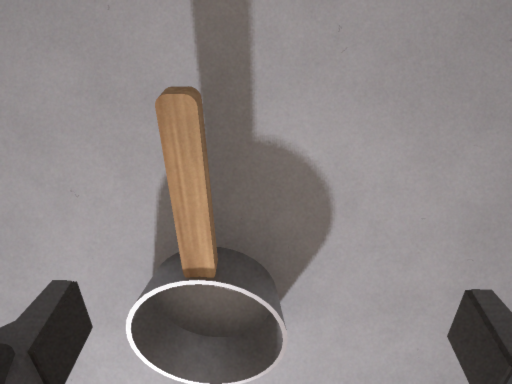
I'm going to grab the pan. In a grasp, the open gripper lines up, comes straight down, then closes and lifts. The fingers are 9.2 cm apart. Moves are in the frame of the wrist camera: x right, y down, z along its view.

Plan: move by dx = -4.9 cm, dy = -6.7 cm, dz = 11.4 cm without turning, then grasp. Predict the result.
It swings in the fingers, since they grip too far from its center of mass.

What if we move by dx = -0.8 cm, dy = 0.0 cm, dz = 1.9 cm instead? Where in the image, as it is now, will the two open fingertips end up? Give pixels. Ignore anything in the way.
[86, 285] and [392, 292]

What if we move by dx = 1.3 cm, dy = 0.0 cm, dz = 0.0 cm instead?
[138, 304] and [509, 313]

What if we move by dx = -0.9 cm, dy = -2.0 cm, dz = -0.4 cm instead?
[42, 229] and [427, 235]

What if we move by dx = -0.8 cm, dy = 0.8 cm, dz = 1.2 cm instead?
[77, 320] and [404, 328]

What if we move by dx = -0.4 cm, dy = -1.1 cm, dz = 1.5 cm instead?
[94, 251] and [412, 258]

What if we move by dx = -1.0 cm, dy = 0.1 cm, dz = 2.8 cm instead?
[95, 283] and [378, 289]
